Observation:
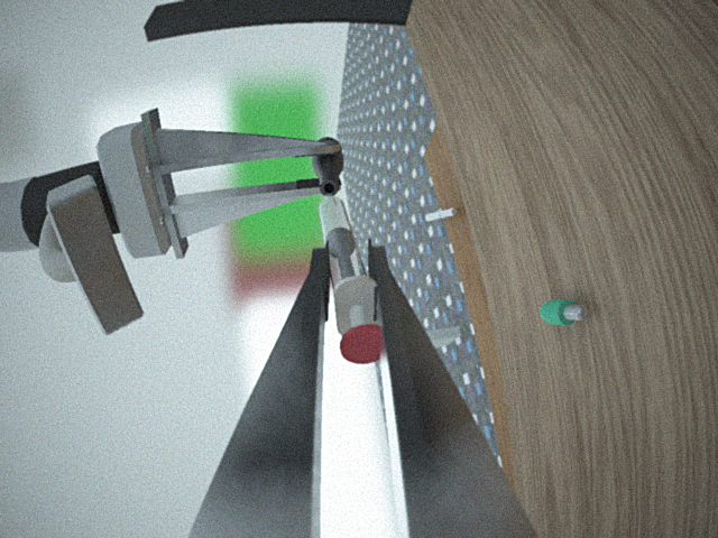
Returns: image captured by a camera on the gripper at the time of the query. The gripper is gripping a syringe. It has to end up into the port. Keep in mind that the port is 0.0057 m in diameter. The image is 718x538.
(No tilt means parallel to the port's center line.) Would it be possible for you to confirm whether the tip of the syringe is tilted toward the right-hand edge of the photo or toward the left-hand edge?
It is tilted toward the left-hand edge.

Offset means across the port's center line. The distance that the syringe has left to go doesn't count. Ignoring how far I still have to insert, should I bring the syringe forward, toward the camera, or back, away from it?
I should bring it forward.
